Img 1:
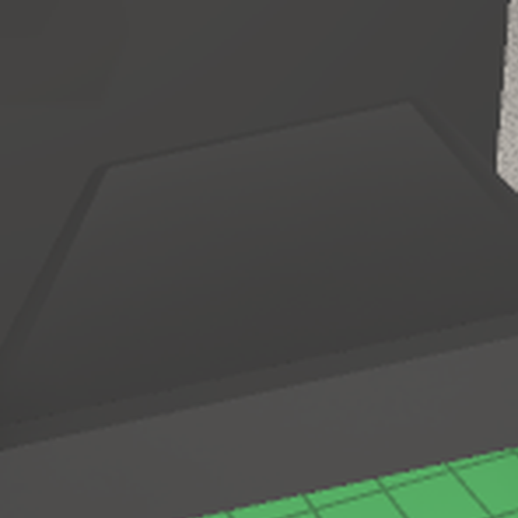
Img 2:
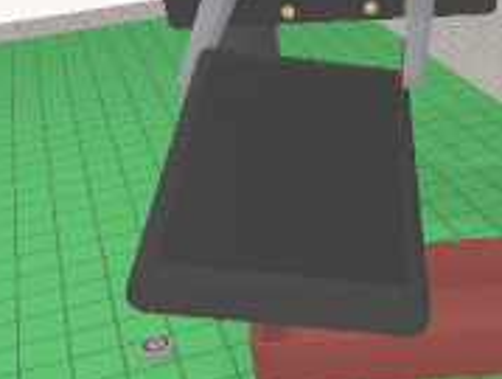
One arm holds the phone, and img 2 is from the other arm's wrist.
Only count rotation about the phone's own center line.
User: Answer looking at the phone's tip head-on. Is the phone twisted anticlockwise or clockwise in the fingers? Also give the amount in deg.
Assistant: clockwise, 12°
